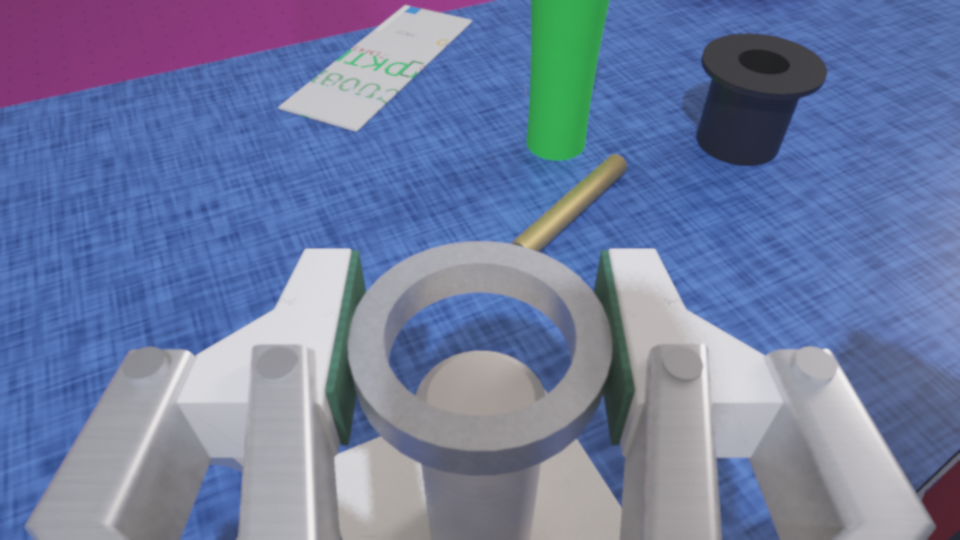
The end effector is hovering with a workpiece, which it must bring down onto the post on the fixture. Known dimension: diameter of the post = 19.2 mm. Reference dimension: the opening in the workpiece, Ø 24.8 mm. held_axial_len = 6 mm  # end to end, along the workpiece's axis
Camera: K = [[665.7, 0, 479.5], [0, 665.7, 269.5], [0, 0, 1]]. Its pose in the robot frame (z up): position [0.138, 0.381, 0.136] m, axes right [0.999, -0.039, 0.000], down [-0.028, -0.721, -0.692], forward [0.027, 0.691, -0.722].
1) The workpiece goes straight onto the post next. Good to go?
Yes. It's lined up and straight, so slide it straight on.
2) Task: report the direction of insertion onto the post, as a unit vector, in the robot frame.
[0.00, 0.00, -1.00]
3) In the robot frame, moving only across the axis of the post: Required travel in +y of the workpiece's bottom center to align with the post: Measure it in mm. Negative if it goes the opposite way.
-2
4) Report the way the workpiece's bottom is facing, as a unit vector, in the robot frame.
[0.00, 0.00, -1.00]
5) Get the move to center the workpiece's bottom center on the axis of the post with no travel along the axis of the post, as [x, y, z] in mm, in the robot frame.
[0.1, -1.5, 0.0]
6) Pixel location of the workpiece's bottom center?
(479, 360)
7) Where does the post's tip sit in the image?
(480, 397)
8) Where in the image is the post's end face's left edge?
(427, 397)
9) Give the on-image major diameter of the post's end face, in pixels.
107 px
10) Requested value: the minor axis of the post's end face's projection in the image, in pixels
91 px
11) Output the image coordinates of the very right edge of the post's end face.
(534, 397)
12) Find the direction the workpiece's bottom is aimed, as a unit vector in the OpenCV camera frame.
[0.00, 0.69, 0.72]
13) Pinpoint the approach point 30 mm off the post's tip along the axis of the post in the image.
(481, 244)
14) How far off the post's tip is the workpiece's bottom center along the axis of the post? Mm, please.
7 mm
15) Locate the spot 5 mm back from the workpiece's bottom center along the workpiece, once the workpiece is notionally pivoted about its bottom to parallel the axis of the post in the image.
(479, 337)
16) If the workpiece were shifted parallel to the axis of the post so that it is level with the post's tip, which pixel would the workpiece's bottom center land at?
(479, 387)
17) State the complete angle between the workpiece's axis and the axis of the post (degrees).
0°
